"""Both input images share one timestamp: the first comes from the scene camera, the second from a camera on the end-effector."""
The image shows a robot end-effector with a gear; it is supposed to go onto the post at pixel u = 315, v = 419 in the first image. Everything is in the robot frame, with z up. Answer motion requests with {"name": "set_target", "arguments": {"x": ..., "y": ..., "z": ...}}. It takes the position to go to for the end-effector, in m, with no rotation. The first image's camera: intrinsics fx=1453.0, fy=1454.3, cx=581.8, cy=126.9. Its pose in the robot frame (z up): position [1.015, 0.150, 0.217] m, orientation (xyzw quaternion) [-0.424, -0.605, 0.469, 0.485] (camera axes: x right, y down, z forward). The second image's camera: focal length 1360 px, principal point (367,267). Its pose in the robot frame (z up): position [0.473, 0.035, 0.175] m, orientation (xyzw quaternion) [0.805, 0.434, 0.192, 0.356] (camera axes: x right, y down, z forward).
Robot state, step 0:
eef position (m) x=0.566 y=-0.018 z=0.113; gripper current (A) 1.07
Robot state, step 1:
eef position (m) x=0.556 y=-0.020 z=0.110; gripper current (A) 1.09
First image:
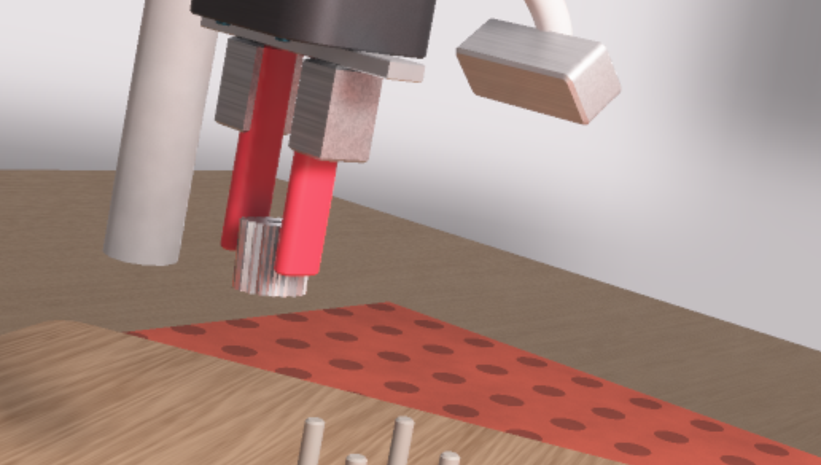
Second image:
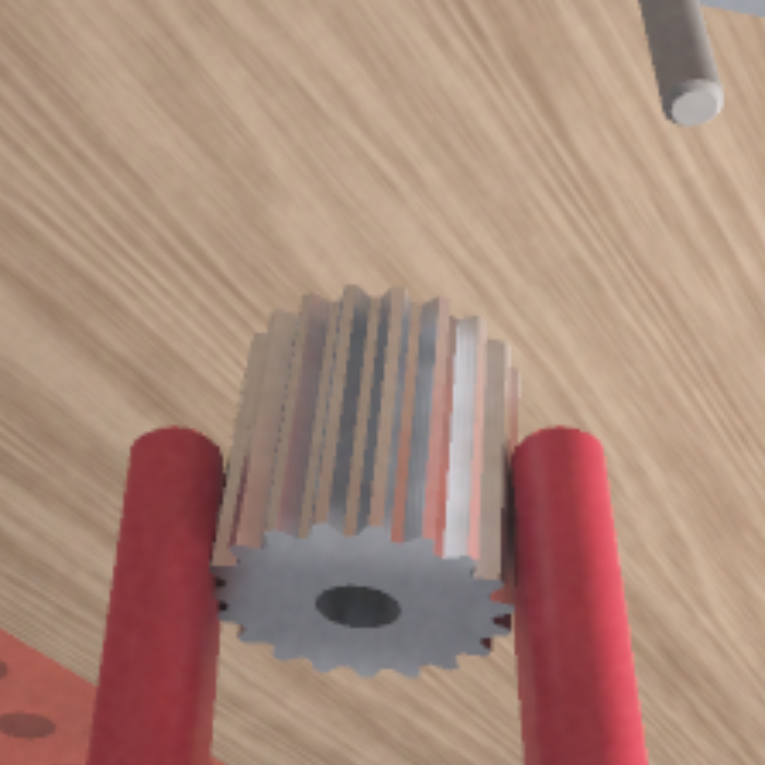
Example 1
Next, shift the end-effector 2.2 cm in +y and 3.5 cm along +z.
{"name": "set_target", "arguments": {"x": 0.556, "y": 0.002, "z": 0.145}}
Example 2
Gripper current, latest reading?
1.09 A
